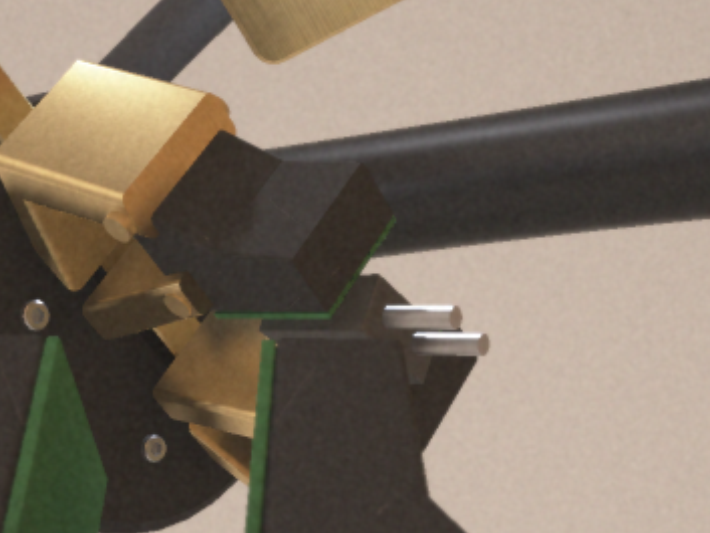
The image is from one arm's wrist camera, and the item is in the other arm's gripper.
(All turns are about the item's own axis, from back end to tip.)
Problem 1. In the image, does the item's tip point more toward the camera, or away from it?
toward
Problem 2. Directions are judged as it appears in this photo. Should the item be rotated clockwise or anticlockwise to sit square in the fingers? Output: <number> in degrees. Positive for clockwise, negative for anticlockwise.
17
